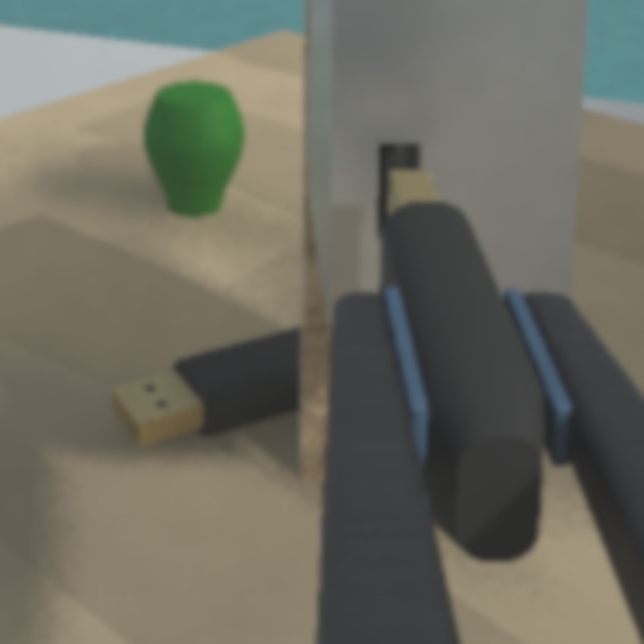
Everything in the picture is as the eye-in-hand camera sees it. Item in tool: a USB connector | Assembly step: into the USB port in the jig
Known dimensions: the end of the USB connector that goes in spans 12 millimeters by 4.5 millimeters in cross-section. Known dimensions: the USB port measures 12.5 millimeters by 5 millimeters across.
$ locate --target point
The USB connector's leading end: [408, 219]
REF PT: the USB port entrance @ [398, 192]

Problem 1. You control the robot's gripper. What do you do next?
It's lined up and straight, so guide it straight in.
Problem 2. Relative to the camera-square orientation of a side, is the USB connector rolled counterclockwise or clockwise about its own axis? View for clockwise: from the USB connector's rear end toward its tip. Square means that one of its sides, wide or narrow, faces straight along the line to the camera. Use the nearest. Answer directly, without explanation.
Clockwise
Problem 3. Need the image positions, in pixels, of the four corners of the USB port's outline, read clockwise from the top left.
[378, 142], [421, 142], [418, 240], [376, 241]
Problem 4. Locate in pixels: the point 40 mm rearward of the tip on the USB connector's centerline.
[476, 430]
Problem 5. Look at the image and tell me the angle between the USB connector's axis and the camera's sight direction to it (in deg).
26 degrees
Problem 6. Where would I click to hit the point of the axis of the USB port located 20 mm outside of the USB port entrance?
[424, 271]
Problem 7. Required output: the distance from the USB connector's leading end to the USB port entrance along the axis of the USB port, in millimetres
7.8 mm
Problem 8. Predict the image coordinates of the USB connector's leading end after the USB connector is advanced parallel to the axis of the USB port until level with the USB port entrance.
[399, 191]
